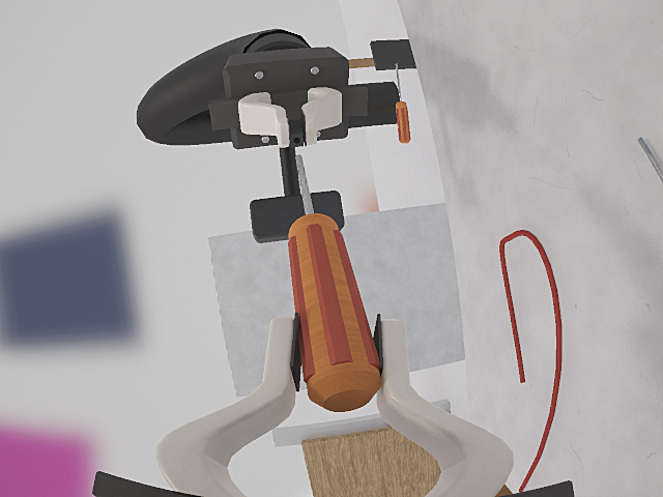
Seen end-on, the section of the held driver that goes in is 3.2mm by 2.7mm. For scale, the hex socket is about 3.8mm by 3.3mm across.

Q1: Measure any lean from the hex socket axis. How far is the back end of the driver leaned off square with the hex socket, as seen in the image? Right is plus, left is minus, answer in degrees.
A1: 2°

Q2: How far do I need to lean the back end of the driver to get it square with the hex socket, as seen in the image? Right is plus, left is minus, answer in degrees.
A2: -2°

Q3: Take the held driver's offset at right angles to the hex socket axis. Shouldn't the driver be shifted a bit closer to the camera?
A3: Yes
